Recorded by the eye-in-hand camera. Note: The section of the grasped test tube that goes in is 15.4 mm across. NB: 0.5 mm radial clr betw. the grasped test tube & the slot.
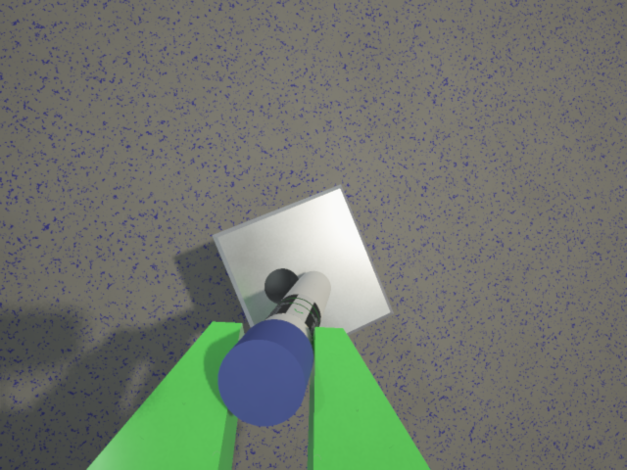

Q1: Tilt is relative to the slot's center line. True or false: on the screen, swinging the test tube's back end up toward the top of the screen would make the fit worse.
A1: False
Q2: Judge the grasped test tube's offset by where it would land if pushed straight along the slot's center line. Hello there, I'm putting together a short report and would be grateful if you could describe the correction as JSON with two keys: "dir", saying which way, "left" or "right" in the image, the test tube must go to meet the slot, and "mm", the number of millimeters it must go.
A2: {"dir": "left", "mm": 14}
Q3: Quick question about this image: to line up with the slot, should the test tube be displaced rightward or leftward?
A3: It should be displaced leftward.
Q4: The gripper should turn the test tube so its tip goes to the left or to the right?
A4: So the tip goes to the left.
